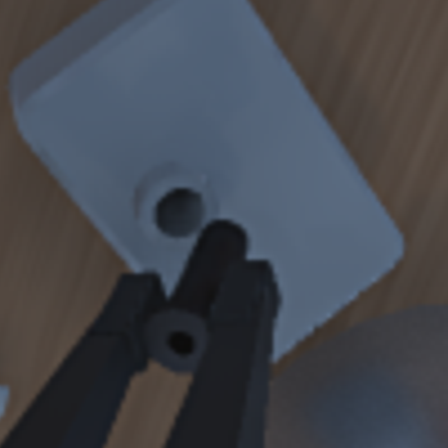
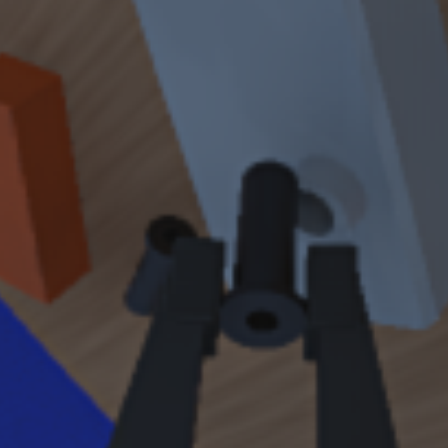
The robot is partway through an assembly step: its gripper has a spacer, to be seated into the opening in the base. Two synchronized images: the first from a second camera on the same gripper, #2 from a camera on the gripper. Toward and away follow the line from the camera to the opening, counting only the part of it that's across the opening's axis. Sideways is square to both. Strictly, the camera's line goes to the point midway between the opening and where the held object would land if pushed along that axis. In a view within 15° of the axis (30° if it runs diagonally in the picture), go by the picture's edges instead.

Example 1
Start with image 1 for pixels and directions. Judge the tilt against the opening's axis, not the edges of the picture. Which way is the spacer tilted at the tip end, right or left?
Right

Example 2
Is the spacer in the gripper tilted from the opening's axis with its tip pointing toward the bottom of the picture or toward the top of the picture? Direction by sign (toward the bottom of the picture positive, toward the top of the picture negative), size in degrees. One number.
-5

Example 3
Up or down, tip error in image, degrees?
Up 5°

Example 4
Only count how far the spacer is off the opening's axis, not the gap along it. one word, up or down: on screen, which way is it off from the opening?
down

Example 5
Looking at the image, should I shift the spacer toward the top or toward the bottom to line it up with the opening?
Shift it toward the top of the image.

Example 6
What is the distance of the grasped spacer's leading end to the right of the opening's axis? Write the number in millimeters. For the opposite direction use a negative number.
6

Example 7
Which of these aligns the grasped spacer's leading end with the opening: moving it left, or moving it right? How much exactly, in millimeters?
6 mm left
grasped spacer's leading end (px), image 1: (224, 241)
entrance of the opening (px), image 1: (180, 213)
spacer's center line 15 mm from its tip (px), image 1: (203, 291)
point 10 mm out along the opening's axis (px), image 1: (195, 236)
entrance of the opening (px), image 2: (309, 213)
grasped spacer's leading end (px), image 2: (269, 182)
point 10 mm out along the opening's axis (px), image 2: (274, 250)
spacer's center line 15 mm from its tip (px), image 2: (266, 250)
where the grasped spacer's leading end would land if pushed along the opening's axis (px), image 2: (280, 171)
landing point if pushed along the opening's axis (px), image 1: (219, 234)

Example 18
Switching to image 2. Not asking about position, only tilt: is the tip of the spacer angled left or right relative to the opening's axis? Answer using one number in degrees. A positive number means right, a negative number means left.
-26

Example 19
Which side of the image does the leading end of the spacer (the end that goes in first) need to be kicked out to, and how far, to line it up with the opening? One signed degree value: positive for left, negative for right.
-26°
